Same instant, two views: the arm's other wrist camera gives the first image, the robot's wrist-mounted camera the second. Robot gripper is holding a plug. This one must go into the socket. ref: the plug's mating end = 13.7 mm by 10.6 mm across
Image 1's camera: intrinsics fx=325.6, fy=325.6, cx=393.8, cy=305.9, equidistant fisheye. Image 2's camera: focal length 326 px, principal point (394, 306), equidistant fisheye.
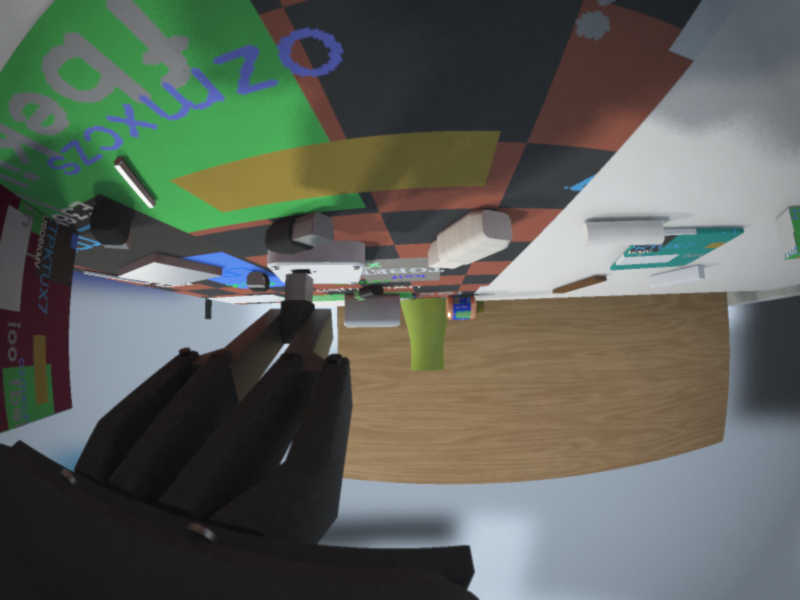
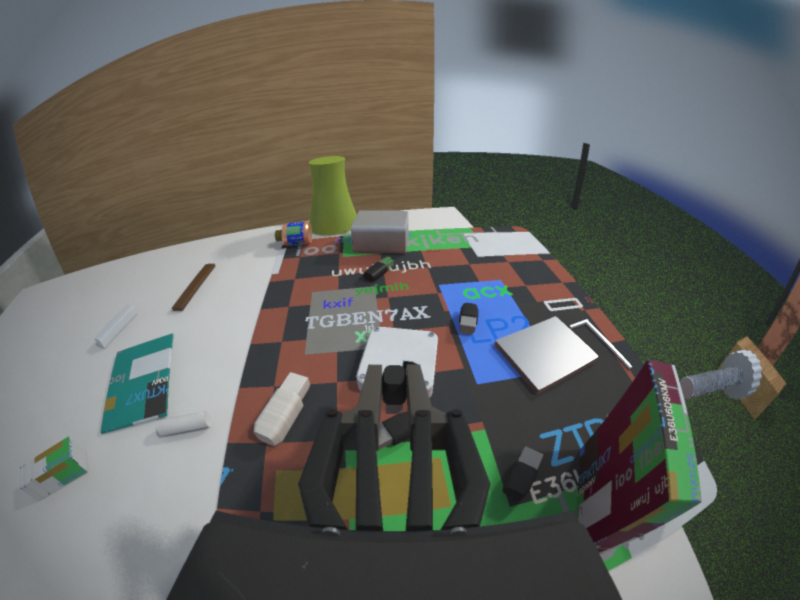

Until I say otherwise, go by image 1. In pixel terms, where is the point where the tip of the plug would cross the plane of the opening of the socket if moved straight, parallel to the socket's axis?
(300, 253)

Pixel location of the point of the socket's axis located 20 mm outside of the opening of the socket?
(300, 304)

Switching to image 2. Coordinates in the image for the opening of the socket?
(409, 368)

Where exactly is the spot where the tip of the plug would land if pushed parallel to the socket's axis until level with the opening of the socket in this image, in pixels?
(394, 414)

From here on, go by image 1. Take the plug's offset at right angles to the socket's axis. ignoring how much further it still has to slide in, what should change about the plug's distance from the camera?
make it farther

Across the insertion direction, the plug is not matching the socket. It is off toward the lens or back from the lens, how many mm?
Toward the lens, 42.0 mm.

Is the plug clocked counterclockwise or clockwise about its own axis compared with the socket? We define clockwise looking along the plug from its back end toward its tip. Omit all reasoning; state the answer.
Counterclockwise

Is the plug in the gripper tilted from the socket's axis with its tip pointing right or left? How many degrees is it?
Right, 1°

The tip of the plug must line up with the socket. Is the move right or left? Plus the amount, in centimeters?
Right, 0.09 cm

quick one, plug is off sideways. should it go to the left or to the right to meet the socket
to the right

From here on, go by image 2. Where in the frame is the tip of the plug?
(394, 405)

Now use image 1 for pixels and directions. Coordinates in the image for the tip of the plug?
(299, 275)

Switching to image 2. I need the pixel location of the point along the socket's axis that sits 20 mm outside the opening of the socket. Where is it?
(409, 350)

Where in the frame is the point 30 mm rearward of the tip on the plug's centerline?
(394, 376)

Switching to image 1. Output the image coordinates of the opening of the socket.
(301, 271)

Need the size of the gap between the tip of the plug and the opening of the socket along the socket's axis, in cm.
1.09 cm

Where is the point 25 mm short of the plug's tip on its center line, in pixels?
(297, 328)

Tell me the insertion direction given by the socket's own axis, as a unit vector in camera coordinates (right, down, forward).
[-0.02, -0.99, 0.10]

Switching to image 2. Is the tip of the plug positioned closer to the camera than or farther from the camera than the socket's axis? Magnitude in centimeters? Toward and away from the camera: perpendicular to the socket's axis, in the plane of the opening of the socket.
Closer, 4.07 cm
